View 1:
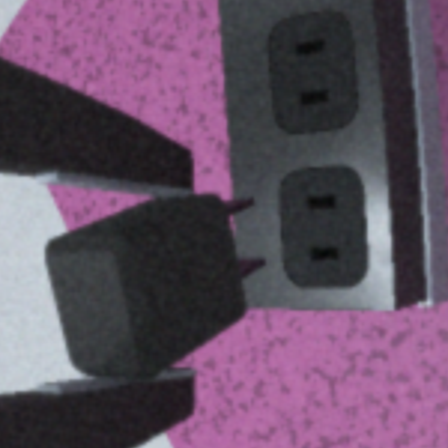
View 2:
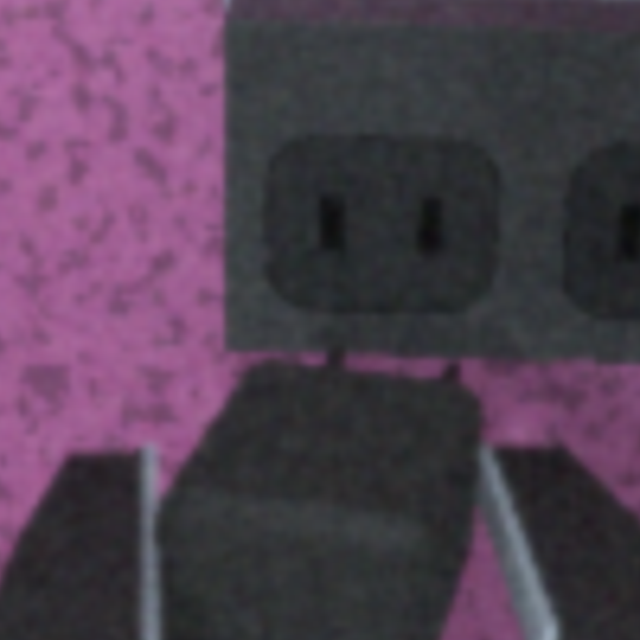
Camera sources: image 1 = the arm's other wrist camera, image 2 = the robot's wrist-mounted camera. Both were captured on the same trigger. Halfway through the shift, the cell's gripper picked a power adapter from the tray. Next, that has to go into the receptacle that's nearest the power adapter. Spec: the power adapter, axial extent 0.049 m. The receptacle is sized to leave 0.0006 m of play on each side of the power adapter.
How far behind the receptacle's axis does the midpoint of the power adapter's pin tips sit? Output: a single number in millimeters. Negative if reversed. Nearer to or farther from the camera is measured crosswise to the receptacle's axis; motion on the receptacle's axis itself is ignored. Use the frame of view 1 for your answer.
-3.6
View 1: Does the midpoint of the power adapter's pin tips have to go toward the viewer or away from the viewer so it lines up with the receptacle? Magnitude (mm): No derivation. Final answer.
away, 3.6 mm
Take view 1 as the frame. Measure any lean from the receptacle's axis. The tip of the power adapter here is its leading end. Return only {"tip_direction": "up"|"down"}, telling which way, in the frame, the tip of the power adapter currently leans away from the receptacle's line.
{"tip_direction": "up"}
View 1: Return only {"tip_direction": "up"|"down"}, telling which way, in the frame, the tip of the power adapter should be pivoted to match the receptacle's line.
{"tip_direction": "down"}
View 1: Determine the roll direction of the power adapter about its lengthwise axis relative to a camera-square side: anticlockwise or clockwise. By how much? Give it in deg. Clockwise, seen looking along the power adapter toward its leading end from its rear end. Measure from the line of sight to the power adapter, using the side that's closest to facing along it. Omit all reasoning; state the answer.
clockwise, 20°
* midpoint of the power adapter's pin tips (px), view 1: [247, 231]
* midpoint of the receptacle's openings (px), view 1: [322, 227]
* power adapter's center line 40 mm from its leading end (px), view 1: [126, 294]
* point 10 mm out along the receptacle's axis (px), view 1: [303, 229]
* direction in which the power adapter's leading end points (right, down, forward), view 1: [0.58, -0.33, 0.75]
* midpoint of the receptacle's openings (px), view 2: [381, 226]
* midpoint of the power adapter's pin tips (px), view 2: [395, 378]
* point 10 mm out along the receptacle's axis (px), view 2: [383, 253]
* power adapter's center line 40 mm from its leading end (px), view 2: [310, 560]
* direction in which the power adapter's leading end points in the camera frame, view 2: [0.32, -0.41, 0.85]
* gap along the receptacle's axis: 39.4 mm
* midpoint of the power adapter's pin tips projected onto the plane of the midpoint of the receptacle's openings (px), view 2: [387, 252]
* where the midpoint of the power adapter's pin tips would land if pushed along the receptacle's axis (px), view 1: [335, 223]
